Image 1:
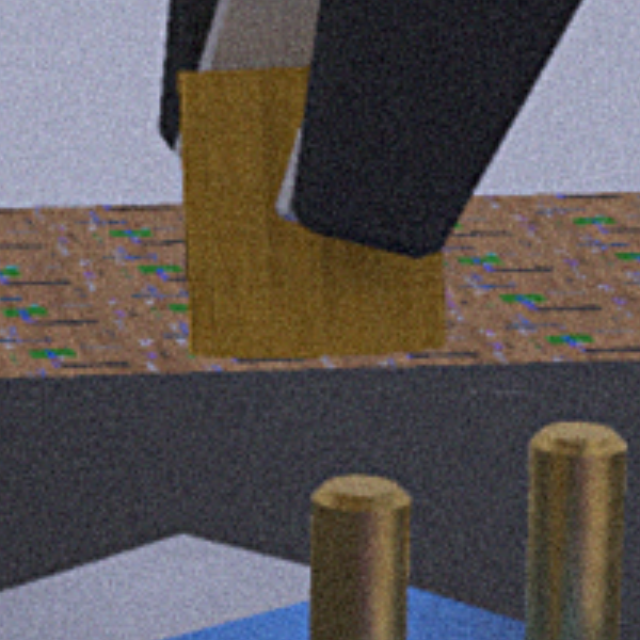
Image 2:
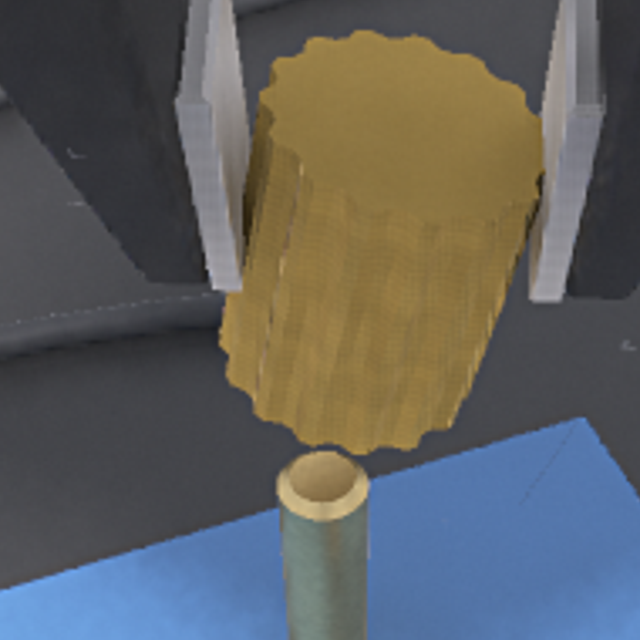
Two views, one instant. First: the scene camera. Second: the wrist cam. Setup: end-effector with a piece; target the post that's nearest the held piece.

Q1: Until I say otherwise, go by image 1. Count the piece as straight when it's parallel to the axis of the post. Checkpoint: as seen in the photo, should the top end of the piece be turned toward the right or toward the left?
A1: right
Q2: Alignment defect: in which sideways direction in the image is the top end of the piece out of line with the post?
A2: Left
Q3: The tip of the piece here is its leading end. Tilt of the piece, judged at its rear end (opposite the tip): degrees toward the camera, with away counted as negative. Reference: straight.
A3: -11°
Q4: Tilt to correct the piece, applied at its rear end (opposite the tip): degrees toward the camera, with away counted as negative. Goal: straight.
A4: 11°
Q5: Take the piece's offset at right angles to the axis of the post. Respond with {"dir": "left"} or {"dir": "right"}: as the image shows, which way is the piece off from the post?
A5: {"dir": "left"}
